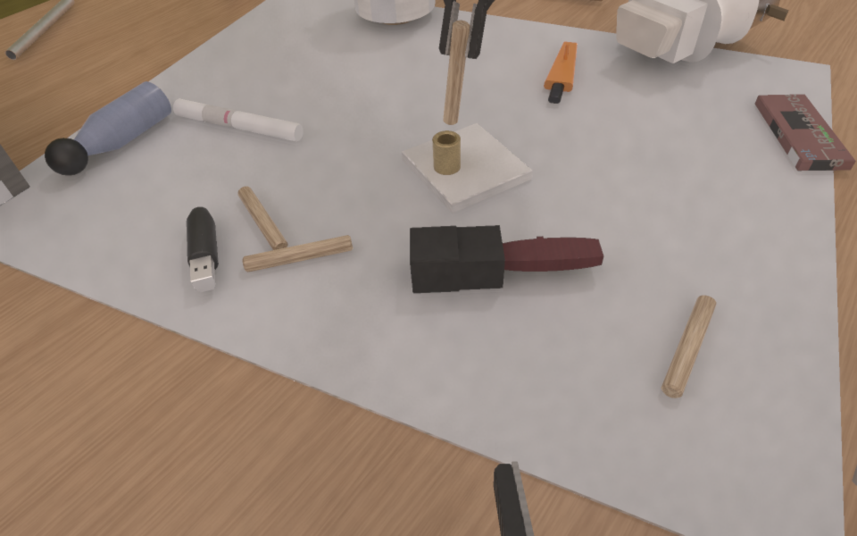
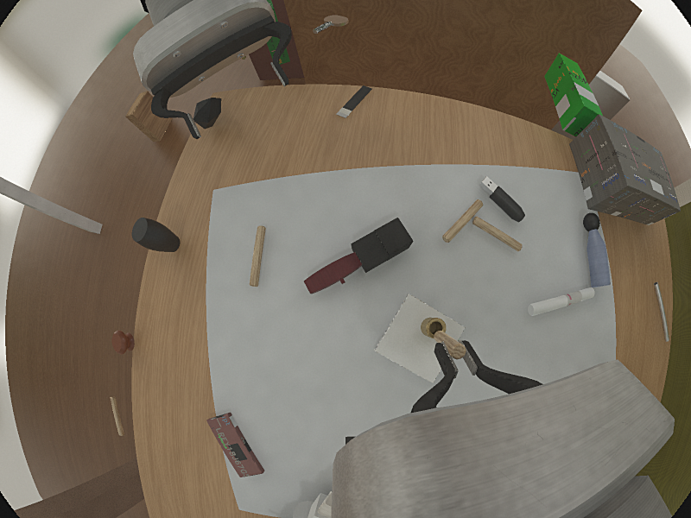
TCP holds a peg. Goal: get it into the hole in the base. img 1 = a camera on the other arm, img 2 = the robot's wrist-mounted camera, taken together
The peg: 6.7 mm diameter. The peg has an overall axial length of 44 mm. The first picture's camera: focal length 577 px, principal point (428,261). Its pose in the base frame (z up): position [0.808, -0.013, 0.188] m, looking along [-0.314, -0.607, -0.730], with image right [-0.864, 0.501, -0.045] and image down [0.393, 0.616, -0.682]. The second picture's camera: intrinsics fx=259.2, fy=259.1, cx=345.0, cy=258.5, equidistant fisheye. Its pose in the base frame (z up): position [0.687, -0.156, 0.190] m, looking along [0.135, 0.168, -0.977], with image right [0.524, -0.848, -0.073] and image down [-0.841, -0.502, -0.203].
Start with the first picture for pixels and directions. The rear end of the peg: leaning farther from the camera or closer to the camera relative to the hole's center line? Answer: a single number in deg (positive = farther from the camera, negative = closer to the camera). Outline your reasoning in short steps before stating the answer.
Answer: Tip at (450,121)
30 mm back along its center line: (457,57)
If it were straight, that would be at (449,57)
The difference has a component of 0.2 px farther from the camera
At about 1.22 px/mm, that's 0.2 / 1.22 = 0.2 mm
Its rear end leans asin(0.2 / 30) = 0° that way
Final answer: 0

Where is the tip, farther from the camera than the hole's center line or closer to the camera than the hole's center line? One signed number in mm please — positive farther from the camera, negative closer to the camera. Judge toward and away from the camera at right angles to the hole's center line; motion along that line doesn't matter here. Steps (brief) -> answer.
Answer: The first picture: tip at (450,121), hole at (446,138)
The second picture: tip at (439,336), hole at (436,328)
Let g be the gap along the axis, d the offset away from the first picture's camera, and s the offset to the right in the first picture
s ≈ 1.9 mm
In the first picture it looks 7.0 mm out along the axis: 0.82 g + 0.57 d = 7.0
In the second picture it looks 4.0 mm across the axis (down is positive): 0.74 d + 0.67 s = 4.0
Solving: g = 6.0 mm, d = 3.7 mm
Final answer: 3.7

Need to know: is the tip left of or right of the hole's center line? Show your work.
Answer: Tip at (450,121), hole at (446,138)
Gap along the axis ≈ 5.9 mm
Pushed straight in, it lands at (450,133)
Its miss has a component of 4.3 px right
Scale that way ≈ 2.25 px/mm
Offset = 4.3 / 2.25 = 1.9 mm
Final answer: Right
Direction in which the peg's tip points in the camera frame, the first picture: [-0.07, 0.68, 0.73]
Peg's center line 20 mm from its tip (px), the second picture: (446,342)
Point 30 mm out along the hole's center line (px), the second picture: (453,331)
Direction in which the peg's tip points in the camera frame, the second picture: [0.17, 0.14, 0.97]
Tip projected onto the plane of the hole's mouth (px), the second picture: (436,335)

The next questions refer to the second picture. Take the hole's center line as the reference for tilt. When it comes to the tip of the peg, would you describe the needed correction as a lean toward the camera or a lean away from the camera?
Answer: Toward

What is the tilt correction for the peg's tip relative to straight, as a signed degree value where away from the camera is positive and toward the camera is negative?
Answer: -5°
